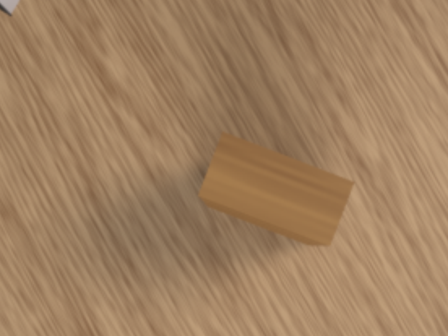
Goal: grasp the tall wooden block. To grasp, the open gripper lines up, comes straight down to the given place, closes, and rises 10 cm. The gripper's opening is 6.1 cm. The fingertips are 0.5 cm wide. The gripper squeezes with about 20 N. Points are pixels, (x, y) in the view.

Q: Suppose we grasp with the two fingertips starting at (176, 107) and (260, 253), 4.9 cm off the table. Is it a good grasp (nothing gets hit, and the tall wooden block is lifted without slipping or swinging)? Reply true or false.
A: false
